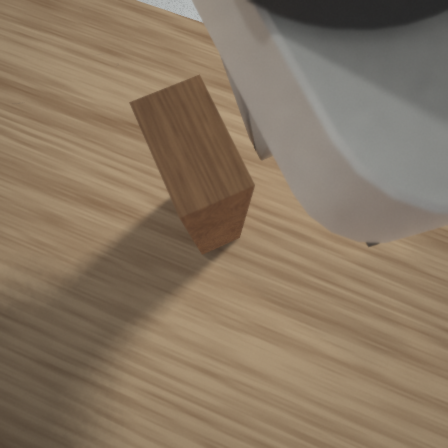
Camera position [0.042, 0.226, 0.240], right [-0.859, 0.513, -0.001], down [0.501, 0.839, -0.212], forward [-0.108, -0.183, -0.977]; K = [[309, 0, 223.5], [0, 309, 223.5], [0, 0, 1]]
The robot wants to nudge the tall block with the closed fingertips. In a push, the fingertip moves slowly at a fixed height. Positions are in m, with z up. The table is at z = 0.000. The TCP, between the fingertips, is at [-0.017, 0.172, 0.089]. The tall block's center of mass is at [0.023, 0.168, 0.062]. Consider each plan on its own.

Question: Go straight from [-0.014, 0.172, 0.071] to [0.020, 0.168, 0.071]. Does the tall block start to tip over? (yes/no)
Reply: yes

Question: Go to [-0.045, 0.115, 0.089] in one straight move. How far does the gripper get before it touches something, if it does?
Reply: All the way
